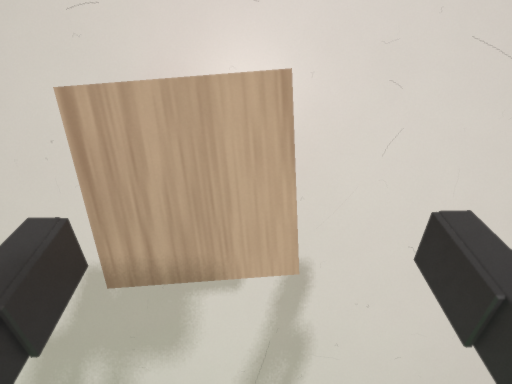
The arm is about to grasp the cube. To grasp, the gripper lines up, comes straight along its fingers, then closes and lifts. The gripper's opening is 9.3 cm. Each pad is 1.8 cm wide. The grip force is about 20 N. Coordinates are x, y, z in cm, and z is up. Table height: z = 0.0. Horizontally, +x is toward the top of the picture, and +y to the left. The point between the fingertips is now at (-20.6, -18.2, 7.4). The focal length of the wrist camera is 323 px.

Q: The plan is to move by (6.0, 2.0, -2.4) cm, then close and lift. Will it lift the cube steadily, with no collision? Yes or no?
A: No

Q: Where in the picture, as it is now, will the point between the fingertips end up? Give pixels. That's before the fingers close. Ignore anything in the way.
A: (177, 7)

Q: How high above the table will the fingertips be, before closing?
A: 5.0 cm

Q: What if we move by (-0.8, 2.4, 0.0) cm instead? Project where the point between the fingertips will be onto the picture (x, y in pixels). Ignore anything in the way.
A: (165, 264)

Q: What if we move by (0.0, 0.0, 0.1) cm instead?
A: (251, 240)

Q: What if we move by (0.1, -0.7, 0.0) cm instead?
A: (278, 236)

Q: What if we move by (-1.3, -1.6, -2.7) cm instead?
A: (296, 235)

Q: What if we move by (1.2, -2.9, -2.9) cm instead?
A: (335, 169)

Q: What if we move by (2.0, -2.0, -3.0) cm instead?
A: (308, 146)

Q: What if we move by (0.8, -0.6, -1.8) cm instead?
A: (271, 191)

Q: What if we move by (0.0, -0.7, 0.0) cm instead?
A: (278, 239)
